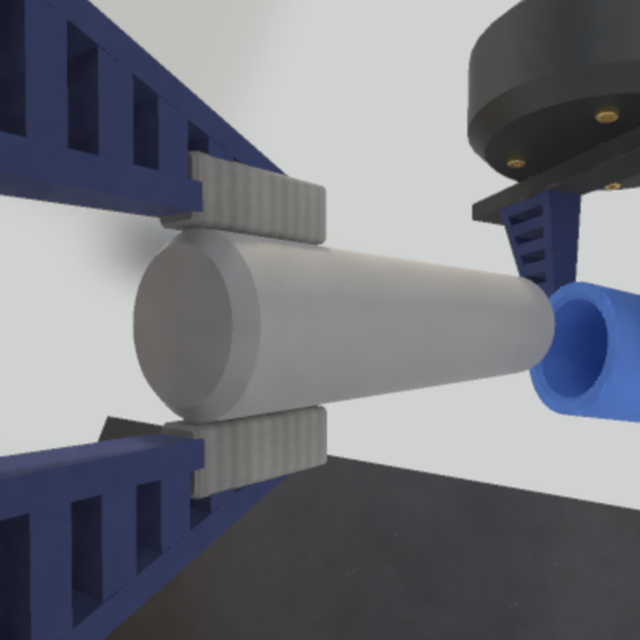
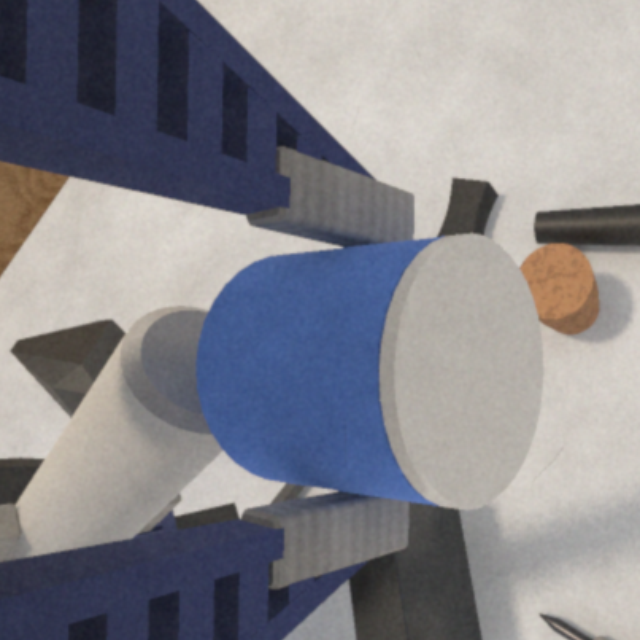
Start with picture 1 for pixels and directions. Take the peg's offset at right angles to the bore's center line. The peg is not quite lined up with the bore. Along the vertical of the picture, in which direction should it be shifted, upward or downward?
Downward
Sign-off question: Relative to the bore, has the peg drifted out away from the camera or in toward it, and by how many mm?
Out away from the camera, 1.3 mm
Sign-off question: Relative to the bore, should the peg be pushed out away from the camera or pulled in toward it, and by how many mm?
In toward the camera, 1.3 mm
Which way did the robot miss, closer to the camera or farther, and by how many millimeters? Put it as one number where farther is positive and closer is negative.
+1.3 mm
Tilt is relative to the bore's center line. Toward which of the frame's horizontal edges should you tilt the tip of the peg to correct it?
Toward the bottom edge
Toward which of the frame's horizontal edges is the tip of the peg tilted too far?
Toward the top edge
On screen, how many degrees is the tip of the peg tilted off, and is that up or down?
5°, up
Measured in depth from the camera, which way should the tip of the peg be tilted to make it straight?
Toward the camera
